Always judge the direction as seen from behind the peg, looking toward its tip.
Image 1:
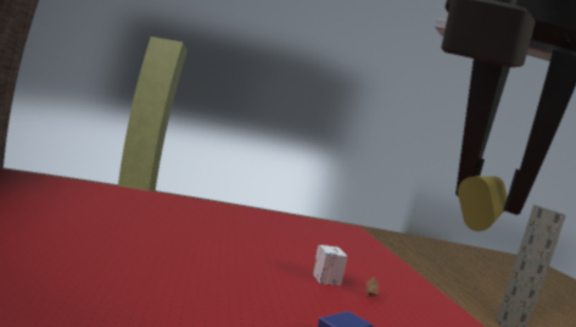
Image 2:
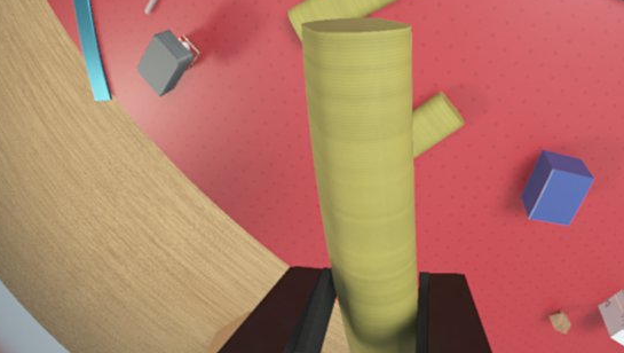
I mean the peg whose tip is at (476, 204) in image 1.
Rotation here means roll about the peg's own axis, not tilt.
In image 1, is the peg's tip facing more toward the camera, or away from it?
toward
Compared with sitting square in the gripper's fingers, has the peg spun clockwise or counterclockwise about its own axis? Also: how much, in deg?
clockwise, 28 degrees
